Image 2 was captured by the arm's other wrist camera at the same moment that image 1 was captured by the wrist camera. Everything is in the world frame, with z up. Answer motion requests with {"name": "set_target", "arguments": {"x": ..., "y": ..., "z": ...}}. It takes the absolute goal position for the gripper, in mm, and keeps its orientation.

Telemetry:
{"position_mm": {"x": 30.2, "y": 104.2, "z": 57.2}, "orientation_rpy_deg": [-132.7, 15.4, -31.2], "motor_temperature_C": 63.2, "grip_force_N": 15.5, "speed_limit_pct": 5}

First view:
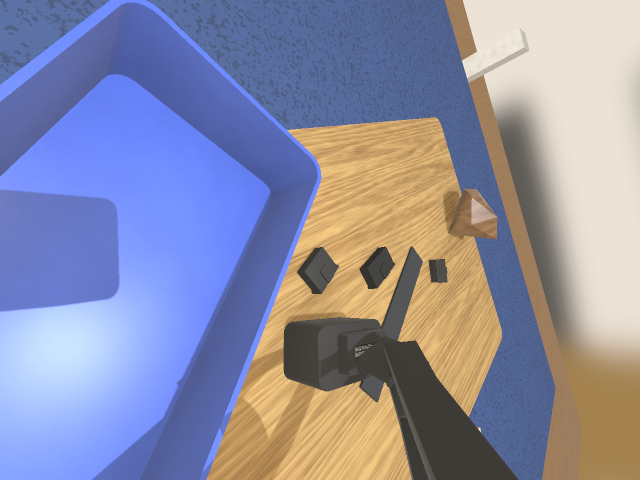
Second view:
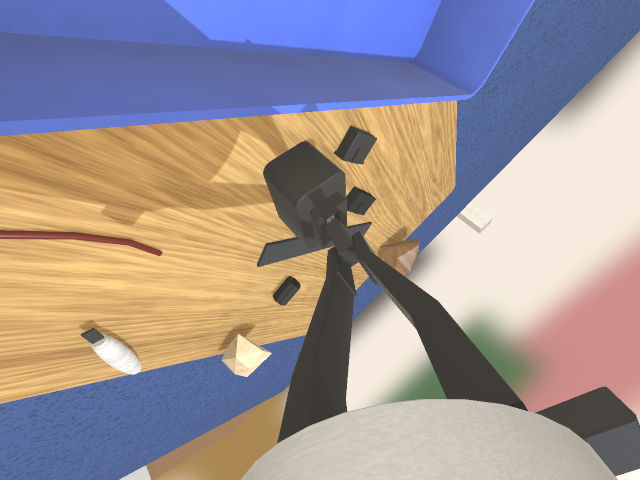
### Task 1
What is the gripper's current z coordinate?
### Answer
57.2
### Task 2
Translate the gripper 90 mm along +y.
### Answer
{"name": "set_target", "arguments": {"x": 30.2, "y": 194.2, "z": 57.2}}
